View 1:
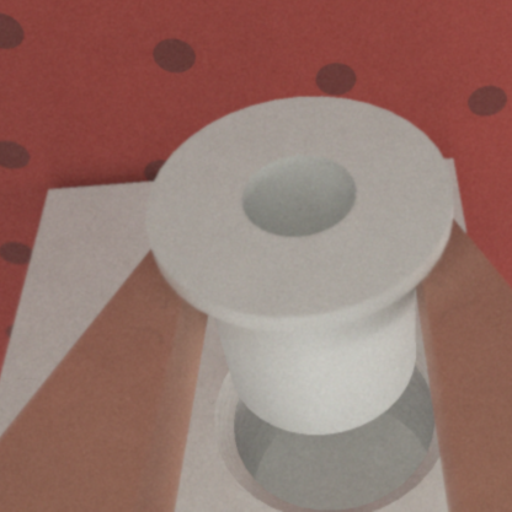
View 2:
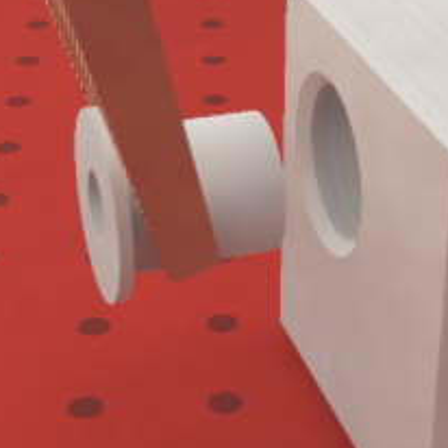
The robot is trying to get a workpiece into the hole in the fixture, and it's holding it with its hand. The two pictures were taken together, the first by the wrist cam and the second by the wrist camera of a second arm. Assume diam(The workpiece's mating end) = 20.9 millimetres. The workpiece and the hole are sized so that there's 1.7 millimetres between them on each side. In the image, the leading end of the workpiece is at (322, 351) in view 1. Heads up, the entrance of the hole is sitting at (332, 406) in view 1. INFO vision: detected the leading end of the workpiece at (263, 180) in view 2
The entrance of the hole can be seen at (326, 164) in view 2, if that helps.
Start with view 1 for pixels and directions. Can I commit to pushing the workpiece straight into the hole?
Yes. It's lined up and straight, so guide it straight in.
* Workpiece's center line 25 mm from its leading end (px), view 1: (299, 194)
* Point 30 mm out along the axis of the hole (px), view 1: (308, 238)
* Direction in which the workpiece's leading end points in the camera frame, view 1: [0.06, 0.68, 0.73]
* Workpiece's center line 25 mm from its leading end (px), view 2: (96, 206)
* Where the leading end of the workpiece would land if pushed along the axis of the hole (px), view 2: (327, 170)
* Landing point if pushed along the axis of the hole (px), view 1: (329, 400)
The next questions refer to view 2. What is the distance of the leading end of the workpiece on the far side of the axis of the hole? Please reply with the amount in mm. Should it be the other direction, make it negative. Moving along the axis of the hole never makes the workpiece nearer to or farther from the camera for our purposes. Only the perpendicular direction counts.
0
